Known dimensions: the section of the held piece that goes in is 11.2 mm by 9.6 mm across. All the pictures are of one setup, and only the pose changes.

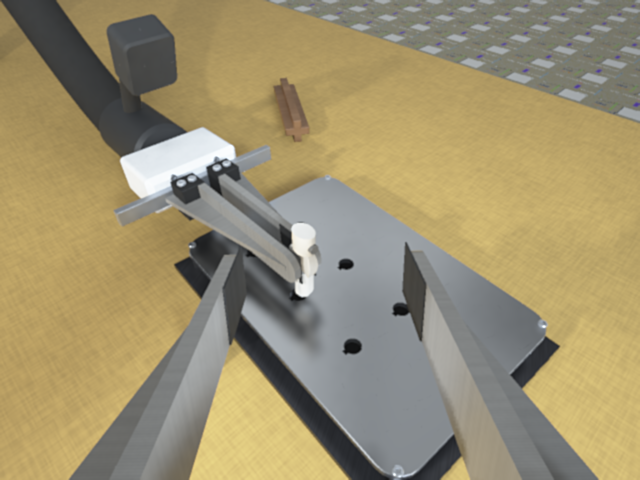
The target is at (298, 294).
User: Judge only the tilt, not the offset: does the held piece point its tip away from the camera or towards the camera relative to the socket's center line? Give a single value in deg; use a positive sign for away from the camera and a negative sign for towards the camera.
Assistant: 0
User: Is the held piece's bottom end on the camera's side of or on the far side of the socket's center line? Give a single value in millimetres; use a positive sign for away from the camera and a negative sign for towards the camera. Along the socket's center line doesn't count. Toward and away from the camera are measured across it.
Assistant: -3.1
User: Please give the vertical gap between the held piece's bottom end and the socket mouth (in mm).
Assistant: 3.9

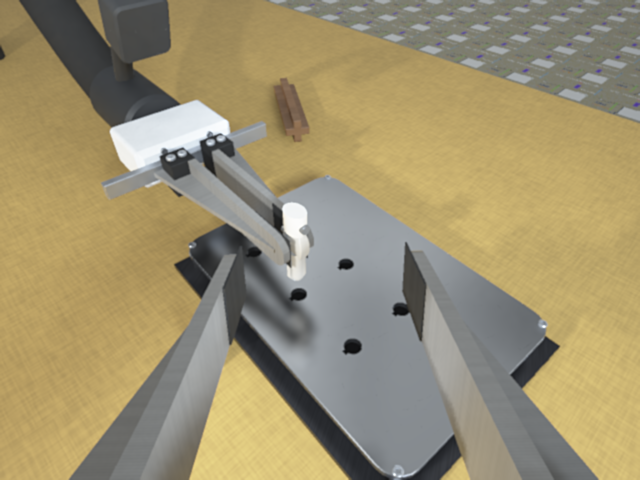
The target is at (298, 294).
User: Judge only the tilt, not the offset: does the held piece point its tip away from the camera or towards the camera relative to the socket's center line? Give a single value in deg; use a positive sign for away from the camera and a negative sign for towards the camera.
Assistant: 0
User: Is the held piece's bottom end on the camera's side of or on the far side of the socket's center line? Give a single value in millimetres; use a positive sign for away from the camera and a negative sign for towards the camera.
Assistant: 0.0
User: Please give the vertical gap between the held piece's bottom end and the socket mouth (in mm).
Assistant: 15.2

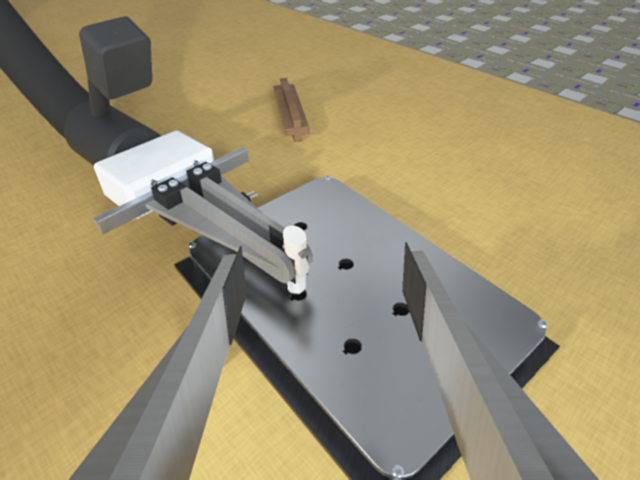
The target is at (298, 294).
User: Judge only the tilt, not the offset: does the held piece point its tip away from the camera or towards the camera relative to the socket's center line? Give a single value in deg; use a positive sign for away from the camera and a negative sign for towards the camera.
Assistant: 5
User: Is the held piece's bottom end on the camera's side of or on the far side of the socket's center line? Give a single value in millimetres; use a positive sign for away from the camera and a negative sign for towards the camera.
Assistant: 2.7
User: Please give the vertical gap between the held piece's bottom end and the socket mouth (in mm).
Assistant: 0.4

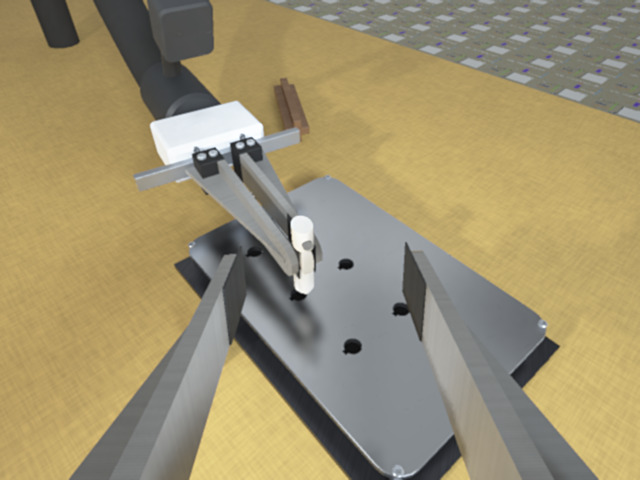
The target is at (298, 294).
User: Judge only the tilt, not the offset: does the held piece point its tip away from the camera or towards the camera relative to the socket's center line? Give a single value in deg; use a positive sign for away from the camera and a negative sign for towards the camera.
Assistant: -1
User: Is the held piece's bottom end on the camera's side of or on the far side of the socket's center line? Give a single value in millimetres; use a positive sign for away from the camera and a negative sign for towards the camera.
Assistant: -6.4
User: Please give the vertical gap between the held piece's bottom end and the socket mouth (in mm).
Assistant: 10.4

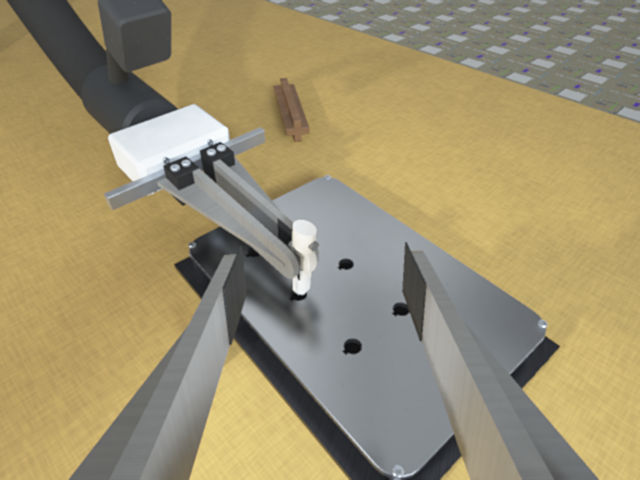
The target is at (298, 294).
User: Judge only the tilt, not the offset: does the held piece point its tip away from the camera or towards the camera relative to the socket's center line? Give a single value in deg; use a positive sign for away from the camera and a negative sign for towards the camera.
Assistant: -1
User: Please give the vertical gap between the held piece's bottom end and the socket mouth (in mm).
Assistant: 2.5

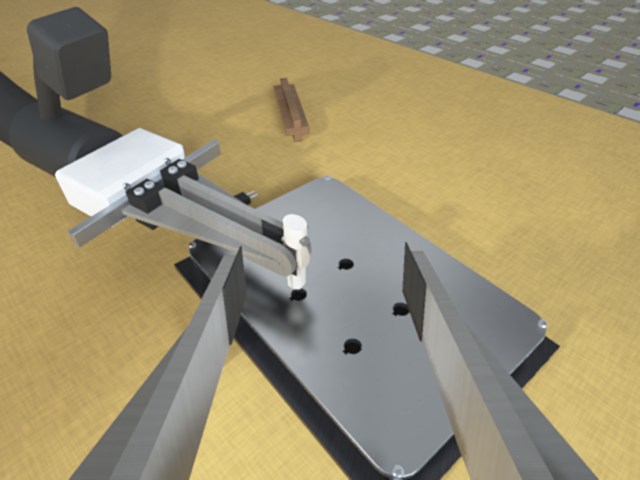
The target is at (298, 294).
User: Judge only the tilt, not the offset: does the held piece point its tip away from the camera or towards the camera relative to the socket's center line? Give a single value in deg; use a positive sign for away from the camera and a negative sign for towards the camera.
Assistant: 0
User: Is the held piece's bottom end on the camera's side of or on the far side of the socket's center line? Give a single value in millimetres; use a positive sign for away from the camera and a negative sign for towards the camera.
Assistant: 0.2
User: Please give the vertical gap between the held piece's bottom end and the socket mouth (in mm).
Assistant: 7.1

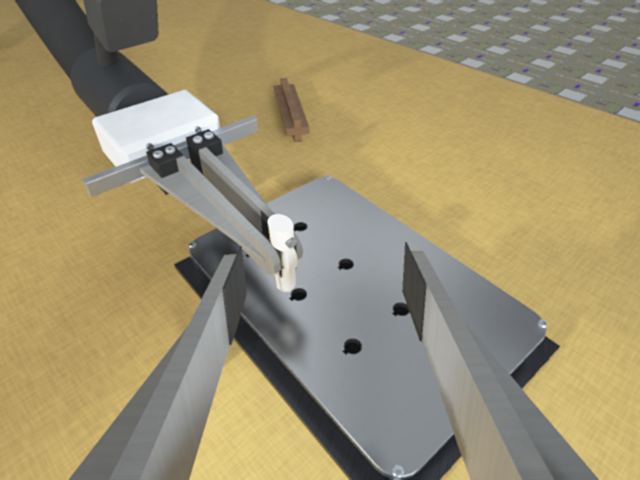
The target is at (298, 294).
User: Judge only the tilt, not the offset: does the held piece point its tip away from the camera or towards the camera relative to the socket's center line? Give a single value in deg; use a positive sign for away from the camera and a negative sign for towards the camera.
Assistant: 1
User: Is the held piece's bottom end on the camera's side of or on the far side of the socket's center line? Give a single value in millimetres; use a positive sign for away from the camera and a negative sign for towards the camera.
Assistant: -8.2
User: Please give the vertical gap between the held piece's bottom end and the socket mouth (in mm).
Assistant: 15.5

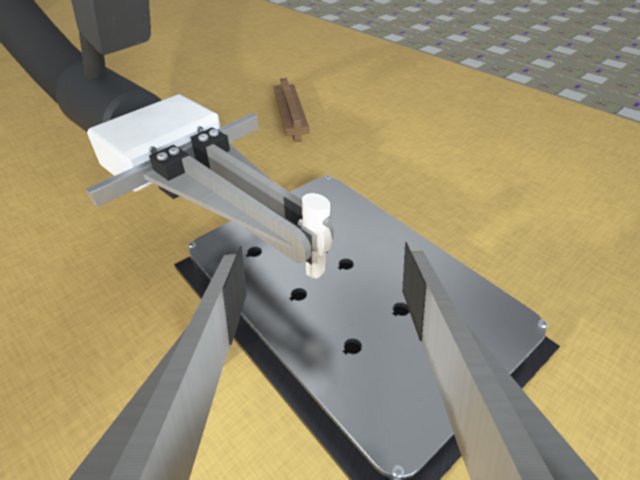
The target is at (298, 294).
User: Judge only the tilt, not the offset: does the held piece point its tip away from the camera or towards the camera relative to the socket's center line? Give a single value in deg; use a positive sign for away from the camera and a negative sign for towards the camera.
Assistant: 0
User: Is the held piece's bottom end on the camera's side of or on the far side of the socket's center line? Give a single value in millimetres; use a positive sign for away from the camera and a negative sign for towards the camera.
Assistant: -11.7
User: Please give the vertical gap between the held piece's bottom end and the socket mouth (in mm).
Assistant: 29.9
